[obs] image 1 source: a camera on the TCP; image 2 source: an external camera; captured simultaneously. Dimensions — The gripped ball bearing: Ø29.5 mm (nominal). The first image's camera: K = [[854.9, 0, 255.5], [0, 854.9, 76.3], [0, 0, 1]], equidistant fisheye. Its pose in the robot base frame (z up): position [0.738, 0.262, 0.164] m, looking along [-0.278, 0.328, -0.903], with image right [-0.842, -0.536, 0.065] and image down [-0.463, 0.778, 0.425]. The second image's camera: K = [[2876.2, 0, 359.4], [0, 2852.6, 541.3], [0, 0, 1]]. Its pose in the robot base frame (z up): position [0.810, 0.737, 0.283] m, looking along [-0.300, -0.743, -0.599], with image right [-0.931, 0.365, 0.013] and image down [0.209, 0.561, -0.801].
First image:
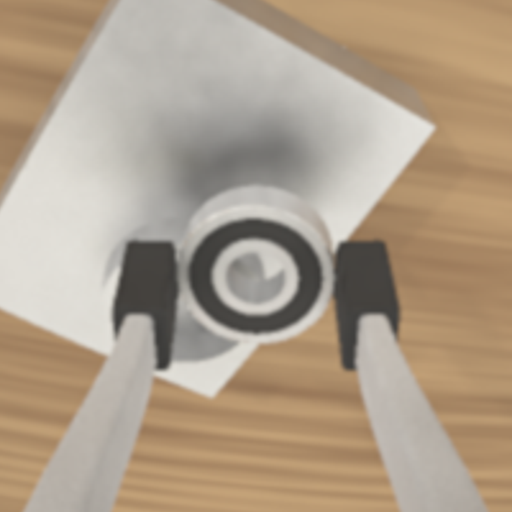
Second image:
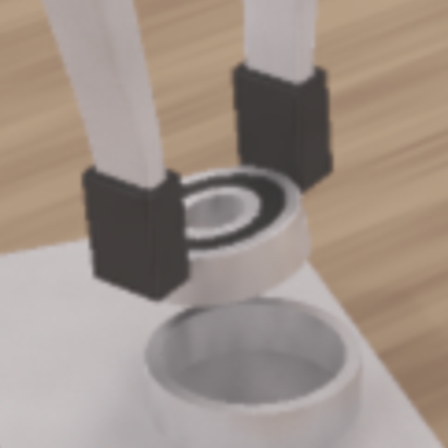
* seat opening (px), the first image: [184, 311]
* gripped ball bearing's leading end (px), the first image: [257, 255]
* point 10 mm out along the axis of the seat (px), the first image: [184, 343]
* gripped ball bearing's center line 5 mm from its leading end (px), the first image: [256, 267]
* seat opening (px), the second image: [253, 353]
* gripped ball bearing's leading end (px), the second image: [225, 259]
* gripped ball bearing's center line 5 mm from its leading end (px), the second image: [219, 234]
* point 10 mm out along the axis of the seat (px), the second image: [252, 301]
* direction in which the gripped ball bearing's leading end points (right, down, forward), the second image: [0.18, 0.79, 0.59]
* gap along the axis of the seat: 4.3 mm
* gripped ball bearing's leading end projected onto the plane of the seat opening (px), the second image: [226, 280]
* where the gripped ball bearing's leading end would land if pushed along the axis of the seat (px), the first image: [256, 242]
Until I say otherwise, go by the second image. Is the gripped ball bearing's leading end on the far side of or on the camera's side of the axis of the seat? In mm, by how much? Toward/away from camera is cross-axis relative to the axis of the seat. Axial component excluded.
far side, 22.8 mm
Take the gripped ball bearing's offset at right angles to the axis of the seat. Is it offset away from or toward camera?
Away
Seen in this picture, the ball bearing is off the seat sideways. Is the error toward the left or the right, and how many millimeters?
Toward the left, 4.4 mm
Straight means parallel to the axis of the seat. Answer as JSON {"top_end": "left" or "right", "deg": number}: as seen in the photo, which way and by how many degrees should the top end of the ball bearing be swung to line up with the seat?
{"top_end": "right", "deg": 11}
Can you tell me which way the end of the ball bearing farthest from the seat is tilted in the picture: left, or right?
Left
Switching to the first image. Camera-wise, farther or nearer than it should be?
Nearer
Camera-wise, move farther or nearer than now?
Farther
